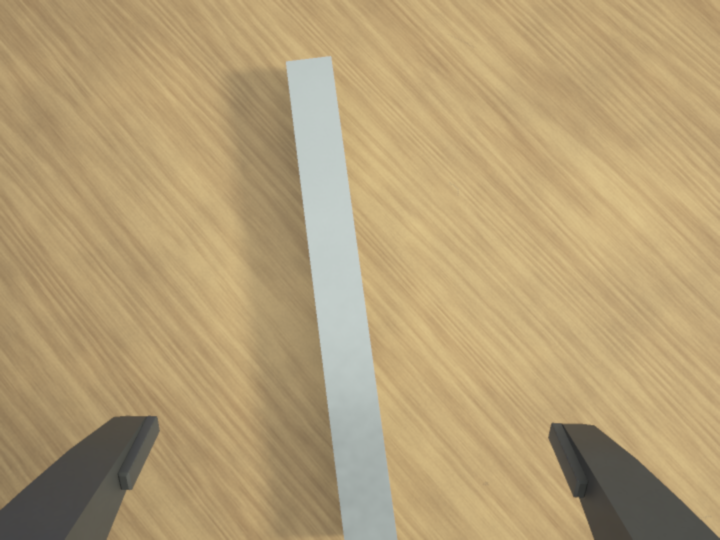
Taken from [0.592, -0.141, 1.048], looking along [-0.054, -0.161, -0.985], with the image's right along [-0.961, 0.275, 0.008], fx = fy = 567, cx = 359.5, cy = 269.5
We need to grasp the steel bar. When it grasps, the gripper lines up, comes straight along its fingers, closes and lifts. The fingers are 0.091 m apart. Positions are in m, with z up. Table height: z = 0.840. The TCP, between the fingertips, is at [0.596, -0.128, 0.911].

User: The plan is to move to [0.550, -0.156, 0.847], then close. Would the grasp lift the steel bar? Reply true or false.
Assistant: false

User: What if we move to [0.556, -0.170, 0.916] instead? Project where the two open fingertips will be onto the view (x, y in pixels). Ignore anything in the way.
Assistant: [278, 205] and [657, 213]

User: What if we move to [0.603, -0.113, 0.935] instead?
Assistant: [94, 526] and [580, 534]
